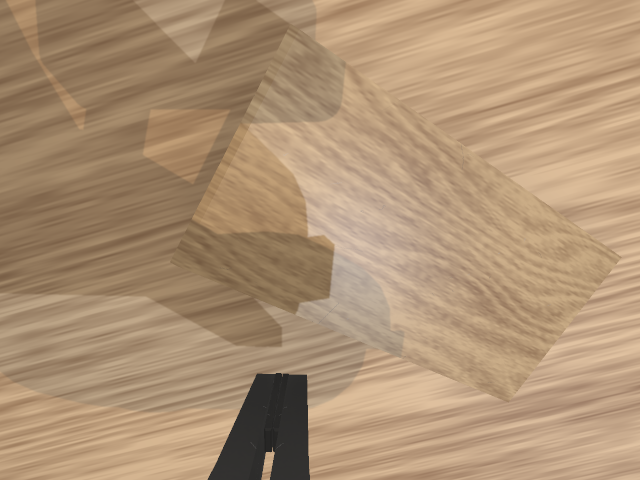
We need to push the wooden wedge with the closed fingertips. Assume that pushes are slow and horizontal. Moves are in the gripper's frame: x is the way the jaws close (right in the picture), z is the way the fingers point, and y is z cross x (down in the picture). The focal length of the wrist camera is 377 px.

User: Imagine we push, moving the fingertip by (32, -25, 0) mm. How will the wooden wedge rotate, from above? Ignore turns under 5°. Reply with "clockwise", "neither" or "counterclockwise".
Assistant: counterclockwise

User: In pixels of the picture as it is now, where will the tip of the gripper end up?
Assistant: (397, 304)

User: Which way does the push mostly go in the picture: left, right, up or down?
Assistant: right
